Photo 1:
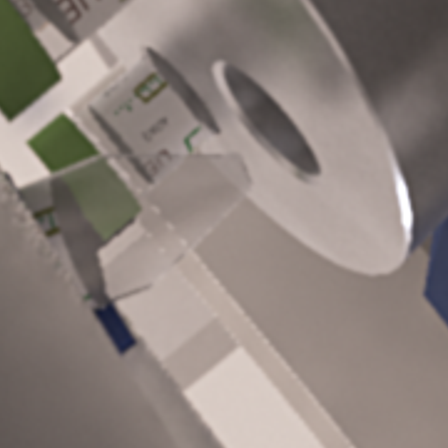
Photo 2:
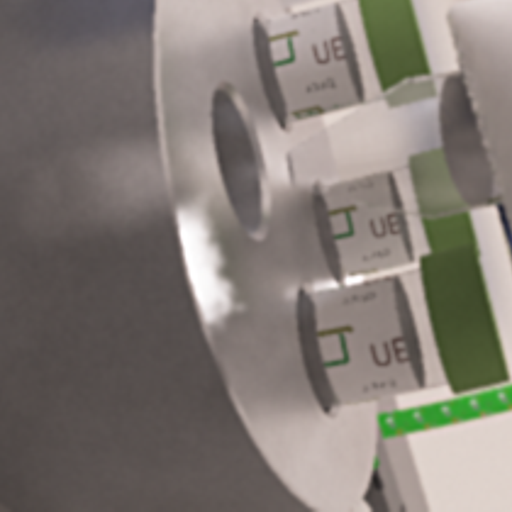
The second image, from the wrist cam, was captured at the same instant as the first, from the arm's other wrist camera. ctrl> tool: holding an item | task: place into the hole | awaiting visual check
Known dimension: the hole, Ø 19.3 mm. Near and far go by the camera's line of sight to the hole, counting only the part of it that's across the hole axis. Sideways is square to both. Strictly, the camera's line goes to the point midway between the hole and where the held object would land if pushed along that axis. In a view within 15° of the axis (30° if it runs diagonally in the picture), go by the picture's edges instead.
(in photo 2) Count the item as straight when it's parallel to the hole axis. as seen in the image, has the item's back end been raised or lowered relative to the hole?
it's been lowered.

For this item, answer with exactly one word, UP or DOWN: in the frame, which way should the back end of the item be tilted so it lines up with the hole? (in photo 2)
UP

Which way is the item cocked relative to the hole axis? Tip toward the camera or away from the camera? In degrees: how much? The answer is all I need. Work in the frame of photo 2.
20° toward

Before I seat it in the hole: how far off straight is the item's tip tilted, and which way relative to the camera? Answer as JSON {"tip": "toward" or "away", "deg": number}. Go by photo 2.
{"tip": "toward", "deg": 20}

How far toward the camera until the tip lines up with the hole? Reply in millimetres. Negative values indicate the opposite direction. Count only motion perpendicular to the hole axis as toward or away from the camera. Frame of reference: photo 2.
-5.4

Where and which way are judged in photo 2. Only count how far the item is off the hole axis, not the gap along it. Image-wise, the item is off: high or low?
Low
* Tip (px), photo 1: (246, 170)
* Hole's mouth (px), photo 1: (266, 124)
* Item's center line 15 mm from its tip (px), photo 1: (133, 218)
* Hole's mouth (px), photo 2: (243, 160)
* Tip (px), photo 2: (290, 169)
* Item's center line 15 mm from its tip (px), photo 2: (410, 150)
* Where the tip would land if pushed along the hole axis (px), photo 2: (235, 181)
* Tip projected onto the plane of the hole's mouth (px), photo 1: (287, 132)
